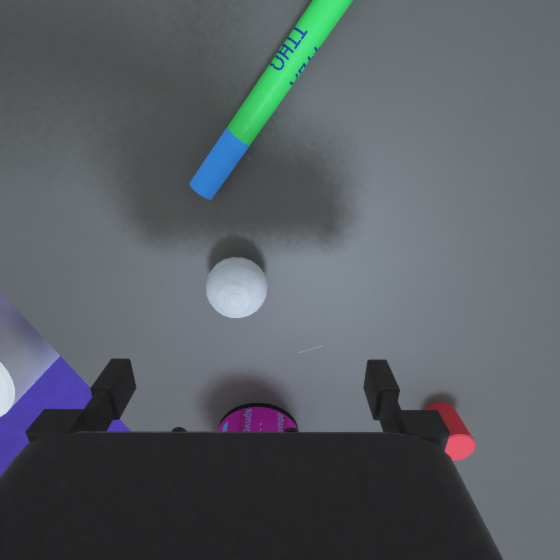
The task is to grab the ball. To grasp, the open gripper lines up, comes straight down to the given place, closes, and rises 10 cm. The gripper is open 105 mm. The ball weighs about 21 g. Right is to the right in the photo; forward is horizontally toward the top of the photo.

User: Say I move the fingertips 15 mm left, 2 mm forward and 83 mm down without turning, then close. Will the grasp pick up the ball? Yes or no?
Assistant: Yes
